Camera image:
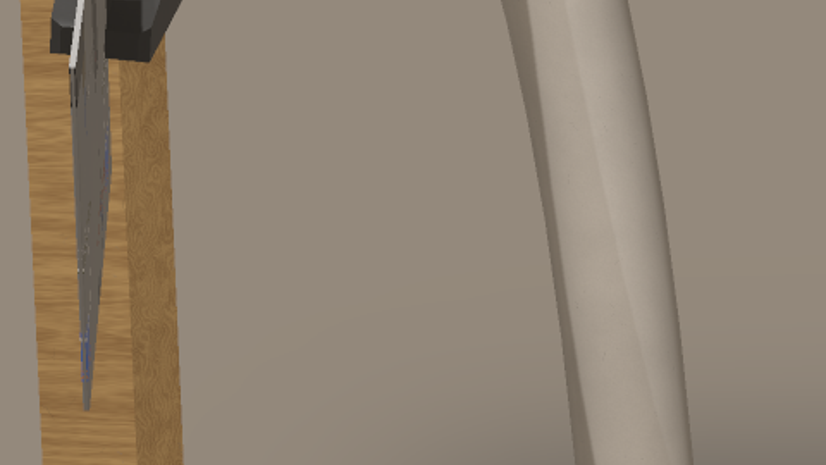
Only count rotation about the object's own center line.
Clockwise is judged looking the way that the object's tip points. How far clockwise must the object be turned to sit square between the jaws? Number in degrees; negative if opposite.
-4
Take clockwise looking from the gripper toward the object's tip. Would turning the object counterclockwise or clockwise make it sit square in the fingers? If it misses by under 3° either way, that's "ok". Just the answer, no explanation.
counterclockwise
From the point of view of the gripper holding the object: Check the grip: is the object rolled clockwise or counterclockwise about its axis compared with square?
clockwise
